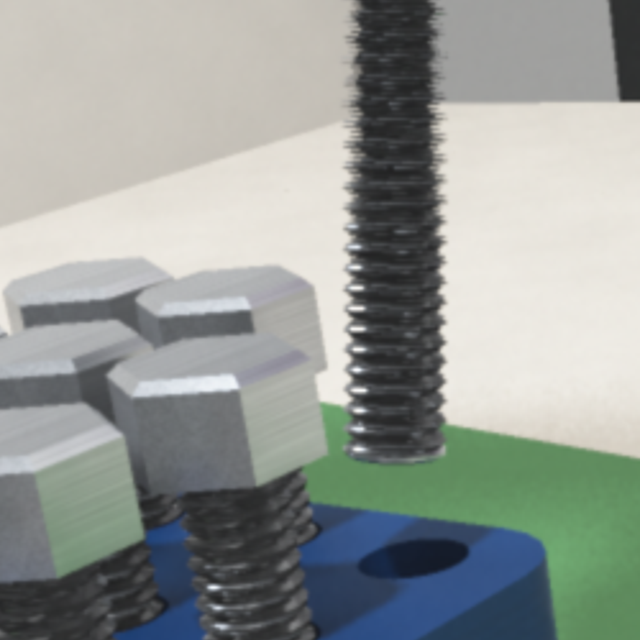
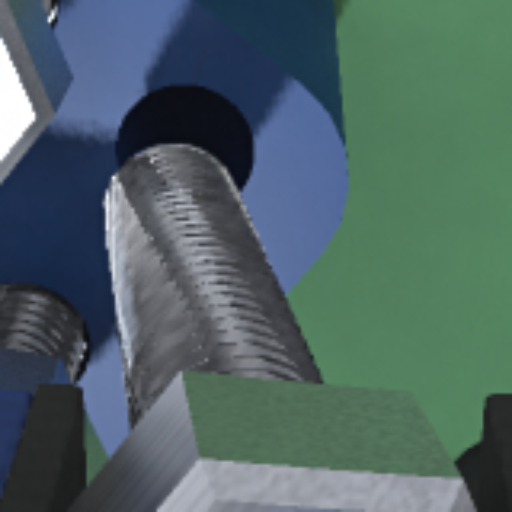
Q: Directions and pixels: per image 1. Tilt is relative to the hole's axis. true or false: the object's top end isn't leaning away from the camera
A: false
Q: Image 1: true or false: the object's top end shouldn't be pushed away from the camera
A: true
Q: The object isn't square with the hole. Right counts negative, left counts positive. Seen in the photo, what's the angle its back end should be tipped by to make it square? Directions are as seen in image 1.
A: 8°
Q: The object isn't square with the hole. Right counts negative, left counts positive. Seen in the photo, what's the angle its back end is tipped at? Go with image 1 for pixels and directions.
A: -8°
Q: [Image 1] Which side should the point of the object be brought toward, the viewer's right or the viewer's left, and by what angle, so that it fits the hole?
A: The viewer's right, 8°
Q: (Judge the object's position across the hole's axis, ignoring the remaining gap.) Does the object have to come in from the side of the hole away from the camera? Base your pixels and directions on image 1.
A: No
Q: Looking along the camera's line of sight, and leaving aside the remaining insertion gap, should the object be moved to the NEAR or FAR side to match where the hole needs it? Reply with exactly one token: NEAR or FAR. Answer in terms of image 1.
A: FAR
